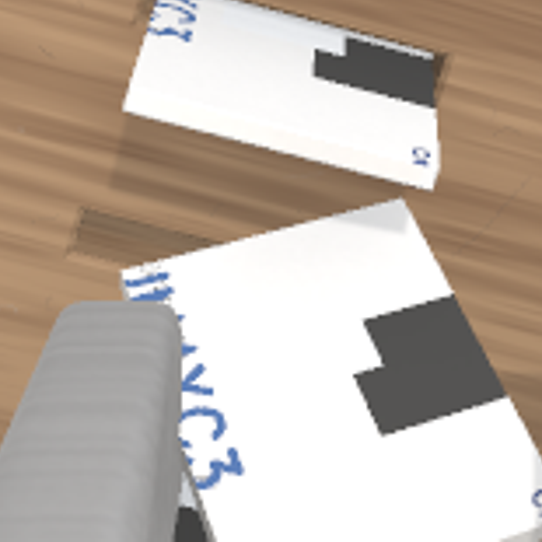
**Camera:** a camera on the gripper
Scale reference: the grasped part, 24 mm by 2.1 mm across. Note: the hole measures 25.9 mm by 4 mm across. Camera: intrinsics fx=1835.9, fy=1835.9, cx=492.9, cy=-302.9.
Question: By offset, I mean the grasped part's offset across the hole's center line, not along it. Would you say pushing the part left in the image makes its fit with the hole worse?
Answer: No
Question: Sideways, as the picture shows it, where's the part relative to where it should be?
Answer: Too far right
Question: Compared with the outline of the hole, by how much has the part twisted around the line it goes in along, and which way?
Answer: Anticlockwise, 16°.
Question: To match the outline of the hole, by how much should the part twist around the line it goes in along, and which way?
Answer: Clockwise, 16°.
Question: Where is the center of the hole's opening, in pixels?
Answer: (223, 271)
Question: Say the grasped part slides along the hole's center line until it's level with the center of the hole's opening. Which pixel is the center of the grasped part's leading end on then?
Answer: (270, 193)
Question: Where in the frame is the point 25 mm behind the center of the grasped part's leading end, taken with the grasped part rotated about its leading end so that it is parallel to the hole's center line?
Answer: (243, 418)
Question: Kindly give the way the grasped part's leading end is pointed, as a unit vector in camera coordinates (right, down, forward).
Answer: [-0.41, -0.50, 0.76]
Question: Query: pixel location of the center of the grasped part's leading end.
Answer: (264, 240)
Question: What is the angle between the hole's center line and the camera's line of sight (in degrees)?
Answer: 29°
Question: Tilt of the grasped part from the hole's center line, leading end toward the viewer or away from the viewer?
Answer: Toward
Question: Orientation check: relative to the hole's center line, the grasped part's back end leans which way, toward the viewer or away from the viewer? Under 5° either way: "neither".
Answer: Away
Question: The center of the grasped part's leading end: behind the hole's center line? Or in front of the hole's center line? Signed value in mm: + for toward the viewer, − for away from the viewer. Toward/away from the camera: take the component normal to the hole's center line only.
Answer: 7.7
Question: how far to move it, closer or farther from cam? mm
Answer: farther, 7.7 mm
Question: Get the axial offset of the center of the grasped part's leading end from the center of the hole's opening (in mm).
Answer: 8.4 mm
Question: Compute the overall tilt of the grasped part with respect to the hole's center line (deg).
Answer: 30°
